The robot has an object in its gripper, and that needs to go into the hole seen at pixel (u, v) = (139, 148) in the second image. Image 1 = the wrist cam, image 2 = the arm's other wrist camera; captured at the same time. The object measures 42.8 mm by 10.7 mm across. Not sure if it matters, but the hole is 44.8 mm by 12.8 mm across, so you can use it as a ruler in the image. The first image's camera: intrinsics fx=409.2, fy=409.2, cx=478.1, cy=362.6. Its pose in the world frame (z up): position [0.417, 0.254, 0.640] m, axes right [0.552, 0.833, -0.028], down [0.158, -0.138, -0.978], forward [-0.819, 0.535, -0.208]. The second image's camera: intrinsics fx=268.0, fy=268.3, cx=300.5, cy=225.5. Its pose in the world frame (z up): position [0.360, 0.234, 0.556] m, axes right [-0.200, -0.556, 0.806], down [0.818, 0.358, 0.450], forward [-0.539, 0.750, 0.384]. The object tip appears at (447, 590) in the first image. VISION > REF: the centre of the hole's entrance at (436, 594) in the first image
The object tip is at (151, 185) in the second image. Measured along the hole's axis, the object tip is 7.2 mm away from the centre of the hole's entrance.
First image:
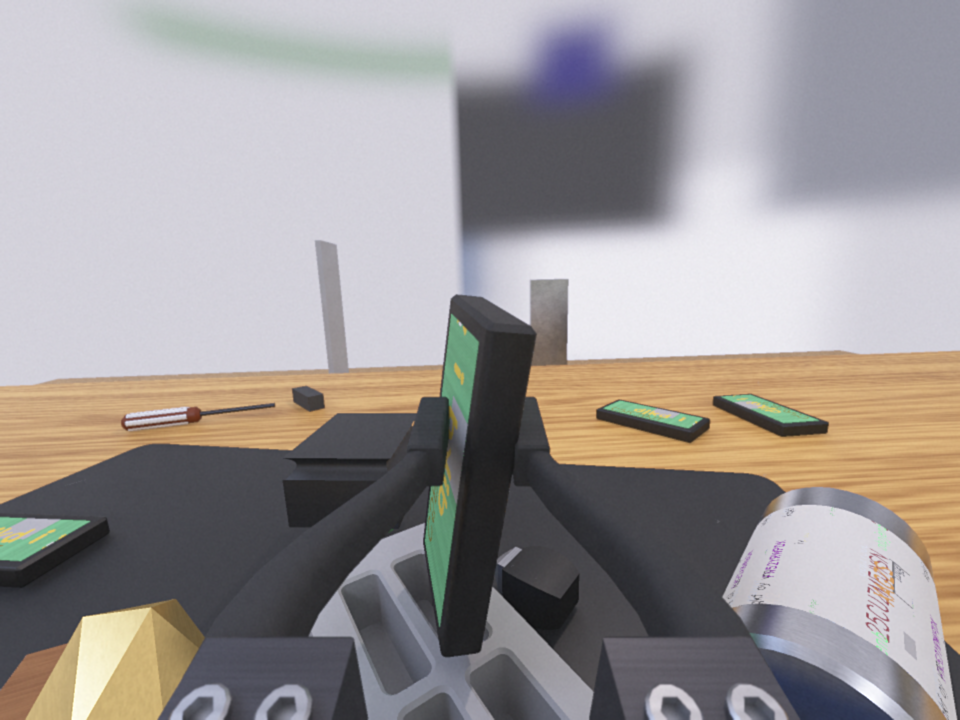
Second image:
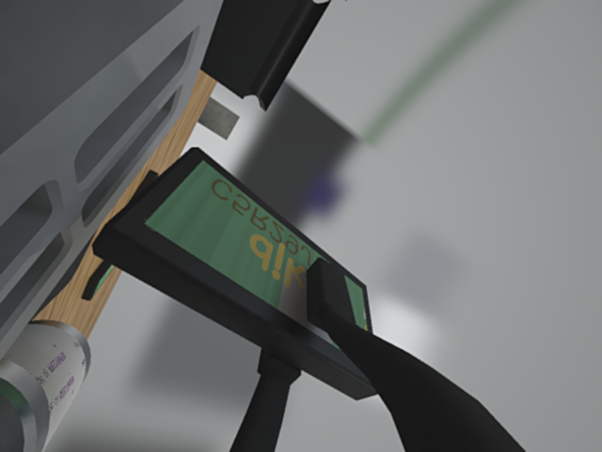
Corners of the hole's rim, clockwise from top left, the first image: (390, 562), (423, 549), (492, 632), (453, 656)
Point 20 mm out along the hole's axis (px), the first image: (432, 538)
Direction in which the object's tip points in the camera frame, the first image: [-0.13, 0.95, 0.27]
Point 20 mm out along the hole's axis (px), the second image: (211, 186)
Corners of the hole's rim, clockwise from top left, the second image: (182, 84), (173, 113), (86, 227), (83, 204)
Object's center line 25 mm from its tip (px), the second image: (231, 242)
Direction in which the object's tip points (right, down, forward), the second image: [-0.71, -0.60, -0.37]
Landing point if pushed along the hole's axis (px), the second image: (121, 170)
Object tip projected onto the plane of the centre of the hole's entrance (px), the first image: (448, 611)
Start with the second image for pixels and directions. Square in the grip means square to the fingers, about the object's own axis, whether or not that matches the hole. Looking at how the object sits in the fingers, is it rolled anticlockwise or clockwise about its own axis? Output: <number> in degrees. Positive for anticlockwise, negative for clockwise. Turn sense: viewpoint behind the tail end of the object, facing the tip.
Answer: +14
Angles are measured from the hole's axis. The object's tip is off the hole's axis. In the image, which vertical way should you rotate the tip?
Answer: Down
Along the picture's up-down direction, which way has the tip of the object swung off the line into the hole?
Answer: Upward
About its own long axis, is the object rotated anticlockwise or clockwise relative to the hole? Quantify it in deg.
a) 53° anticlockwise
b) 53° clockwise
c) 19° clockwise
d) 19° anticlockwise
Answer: c
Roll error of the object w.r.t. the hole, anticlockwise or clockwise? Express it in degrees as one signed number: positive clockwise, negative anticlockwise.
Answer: +19
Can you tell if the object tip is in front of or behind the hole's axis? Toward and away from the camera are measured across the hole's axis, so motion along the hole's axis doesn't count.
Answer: In front
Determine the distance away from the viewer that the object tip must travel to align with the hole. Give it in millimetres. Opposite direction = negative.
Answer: +4.5
